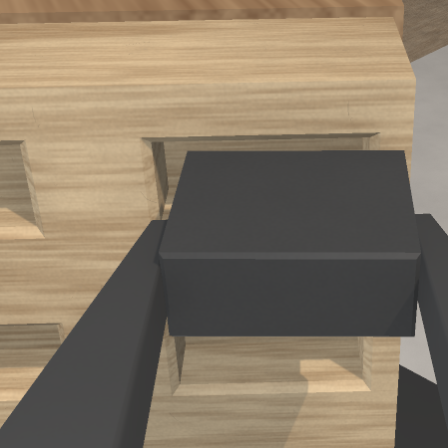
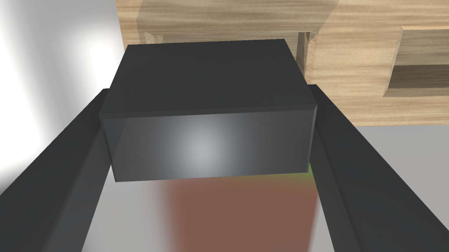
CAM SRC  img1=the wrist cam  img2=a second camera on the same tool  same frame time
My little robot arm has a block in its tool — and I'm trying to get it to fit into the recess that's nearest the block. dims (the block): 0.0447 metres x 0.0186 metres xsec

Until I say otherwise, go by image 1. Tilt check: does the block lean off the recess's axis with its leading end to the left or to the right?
Right
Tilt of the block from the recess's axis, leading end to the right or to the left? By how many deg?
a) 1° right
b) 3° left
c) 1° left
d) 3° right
d
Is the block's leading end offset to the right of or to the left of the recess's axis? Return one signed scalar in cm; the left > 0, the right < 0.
-0.72
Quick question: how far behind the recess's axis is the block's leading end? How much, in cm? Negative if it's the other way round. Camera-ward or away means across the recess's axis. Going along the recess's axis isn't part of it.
-0.03
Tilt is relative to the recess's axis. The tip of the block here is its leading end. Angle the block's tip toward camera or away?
away
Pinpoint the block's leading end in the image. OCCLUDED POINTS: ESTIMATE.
[296, 187]
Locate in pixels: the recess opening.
[262, 185]
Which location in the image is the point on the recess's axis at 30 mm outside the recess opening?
[259, 262]
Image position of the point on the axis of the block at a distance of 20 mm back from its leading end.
[293, 239]
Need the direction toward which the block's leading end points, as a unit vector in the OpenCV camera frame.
[0.01, -0.56, 0.83]
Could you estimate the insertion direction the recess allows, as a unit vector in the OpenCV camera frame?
[-0.03, -0.53, 0.85]
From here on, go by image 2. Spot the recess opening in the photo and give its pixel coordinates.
[232, 67]
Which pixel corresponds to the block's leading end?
[208, 70]
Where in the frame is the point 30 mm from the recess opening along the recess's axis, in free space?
[235, 124]
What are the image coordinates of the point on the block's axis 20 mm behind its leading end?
[209, 103]
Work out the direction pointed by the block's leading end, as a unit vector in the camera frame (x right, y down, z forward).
[-0.05, -0.56, 0.83]
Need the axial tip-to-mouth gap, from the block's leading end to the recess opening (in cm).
0.14
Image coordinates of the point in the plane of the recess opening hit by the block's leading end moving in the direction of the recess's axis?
[208, 67]
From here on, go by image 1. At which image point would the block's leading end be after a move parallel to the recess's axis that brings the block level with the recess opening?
[296, 184]
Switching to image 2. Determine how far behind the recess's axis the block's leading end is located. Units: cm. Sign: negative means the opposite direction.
0.03
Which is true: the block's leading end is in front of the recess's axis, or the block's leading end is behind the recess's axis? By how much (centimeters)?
0.03 cm behind
